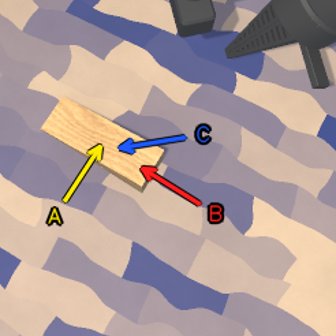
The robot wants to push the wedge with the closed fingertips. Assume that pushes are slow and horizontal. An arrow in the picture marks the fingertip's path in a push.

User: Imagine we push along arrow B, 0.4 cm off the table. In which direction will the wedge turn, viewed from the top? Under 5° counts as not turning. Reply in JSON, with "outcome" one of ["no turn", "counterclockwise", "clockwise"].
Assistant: {"outcome": "no turn"}
